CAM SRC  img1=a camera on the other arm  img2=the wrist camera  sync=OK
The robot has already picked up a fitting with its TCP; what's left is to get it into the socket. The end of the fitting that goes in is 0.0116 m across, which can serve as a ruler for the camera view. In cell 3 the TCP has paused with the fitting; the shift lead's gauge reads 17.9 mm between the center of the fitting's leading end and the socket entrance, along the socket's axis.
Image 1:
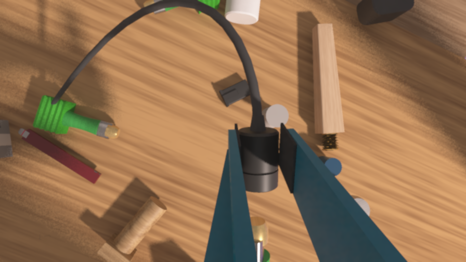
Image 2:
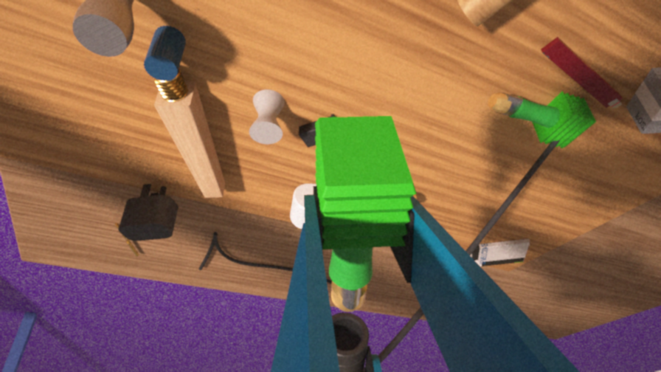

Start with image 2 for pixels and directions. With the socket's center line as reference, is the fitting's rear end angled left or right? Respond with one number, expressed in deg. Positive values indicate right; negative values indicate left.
0
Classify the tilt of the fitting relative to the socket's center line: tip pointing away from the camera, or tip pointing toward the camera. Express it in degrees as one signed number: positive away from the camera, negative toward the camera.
0
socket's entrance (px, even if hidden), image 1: [257, 184]
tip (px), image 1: [255, 221]
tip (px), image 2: [347, 300]
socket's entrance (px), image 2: [345, 333]
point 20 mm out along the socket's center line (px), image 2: [347, 303]
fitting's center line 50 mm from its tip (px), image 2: [357, 195]
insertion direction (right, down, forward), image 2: [-0.02, 0.73, 0.68]
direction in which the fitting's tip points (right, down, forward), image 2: [-0.02, 0.73, 0.68]
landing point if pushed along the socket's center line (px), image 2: [345, 327]
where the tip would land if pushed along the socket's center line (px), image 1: [255, 183]
